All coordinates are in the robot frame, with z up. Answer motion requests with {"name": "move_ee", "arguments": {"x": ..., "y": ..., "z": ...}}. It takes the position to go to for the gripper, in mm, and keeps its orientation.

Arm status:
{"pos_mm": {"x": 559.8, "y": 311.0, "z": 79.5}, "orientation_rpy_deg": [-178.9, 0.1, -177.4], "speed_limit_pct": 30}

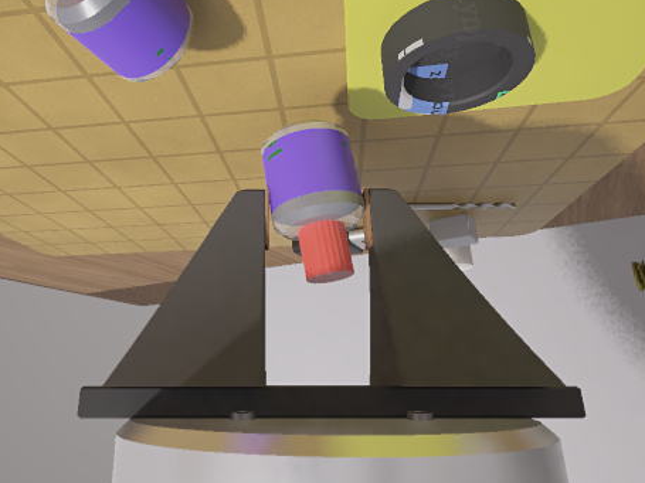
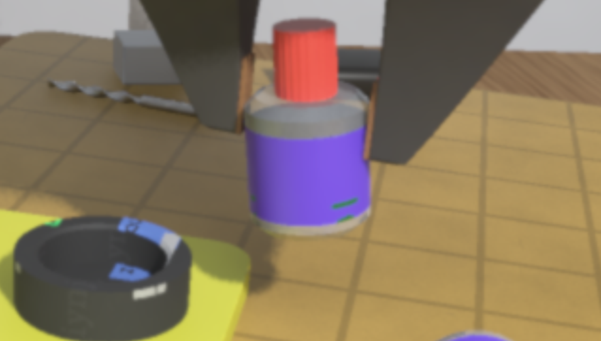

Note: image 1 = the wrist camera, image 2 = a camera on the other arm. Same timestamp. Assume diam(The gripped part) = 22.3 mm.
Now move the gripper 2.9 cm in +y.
{"name": "move_ee", "arguments": {"x": 559.8, "y": 340.0, "z": 79.5}}
